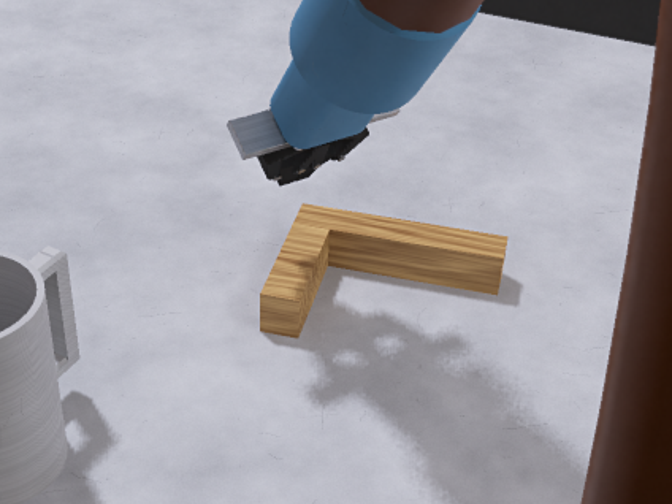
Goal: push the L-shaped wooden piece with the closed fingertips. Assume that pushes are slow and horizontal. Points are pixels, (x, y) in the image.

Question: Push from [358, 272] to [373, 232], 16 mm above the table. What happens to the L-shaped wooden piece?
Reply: It slides along with almost no turn.
